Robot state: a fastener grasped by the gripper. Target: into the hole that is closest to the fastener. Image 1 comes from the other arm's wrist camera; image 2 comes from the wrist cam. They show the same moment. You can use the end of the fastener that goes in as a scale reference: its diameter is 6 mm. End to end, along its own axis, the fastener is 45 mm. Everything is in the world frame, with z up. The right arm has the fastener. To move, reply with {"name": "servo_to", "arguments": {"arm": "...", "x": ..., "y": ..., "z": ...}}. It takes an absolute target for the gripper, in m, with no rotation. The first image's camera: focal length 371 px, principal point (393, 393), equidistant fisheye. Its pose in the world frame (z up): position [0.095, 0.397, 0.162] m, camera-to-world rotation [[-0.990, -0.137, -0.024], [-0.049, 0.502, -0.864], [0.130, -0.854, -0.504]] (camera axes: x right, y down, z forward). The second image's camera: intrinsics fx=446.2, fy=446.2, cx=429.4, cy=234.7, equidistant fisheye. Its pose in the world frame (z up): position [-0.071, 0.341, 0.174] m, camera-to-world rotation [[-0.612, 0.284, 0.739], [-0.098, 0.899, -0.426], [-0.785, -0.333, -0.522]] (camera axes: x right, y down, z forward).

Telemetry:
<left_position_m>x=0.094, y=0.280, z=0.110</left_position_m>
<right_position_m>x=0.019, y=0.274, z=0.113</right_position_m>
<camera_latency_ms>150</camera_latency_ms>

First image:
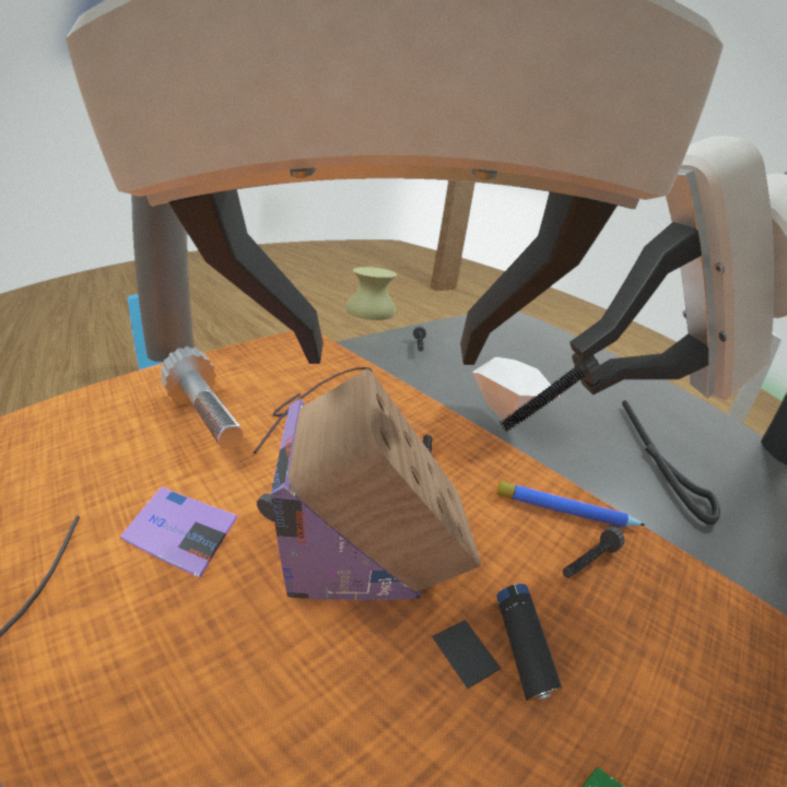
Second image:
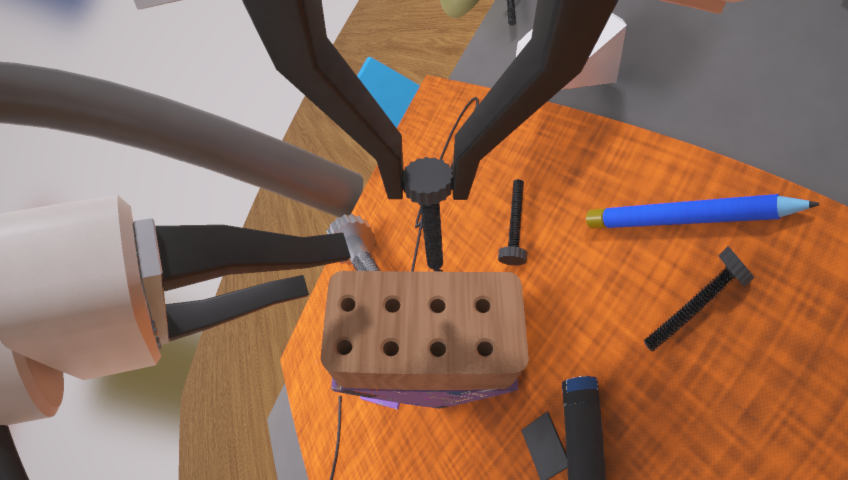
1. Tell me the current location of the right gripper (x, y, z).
x=0.019, y=0.274, z=0.113
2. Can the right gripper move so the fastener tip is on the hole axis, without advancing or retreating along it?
{"name": "servo_to", "arguments": {"arm": "right", "x": 0.018, "y": 0.276, "z": 0.112}}
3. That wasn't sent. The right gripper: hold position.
{"name": "servo_to", "arguments": {"arm": "right", "x": 0.019, "y": 0.274, "z": 0.113}}
